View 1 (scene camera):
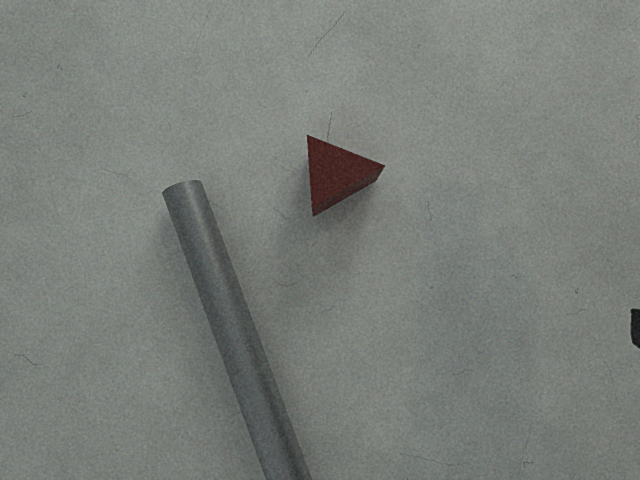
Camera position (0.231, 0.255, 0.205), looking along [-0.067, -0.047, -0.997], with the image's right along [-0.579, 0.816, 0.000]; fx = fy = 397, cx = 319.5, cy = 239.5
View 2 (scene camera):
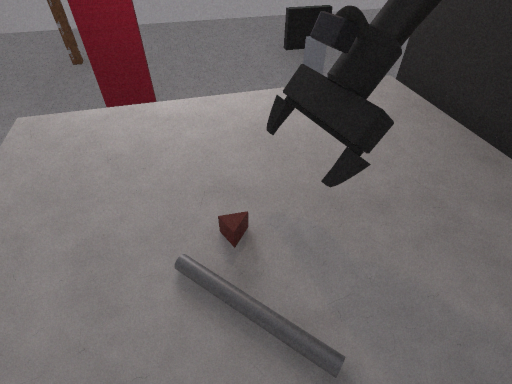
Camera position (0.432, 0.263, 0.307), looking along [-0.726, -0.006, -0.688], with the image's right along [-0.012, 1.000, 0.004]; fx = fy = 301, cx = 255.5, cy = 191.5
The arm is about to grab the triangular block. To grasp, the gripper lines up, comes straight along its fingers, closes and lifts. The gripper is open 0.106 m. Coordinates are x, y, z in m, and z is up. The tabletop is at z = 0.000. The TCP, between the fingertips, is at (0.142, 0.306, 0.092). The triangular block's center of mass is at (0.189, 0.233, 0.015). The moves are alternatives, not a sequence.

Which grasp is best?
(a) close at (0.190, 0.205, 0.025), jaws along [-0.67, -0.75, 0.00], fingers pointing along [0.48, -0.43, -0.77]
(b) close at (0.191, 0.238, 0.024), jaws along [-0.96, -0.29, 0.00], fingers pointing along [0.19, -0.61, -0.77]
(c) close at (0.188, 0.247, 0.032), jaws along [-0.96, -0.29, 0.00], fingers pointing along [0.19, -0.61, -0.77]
(b)

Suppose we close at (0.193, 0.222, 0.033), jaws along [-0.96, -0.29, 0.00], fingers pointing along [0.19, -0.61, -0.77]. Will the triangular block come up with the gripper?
No

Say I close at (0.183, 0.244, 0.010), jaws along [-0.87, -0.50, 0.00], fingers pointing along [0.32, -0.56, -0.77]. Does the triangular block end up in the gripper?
Yes
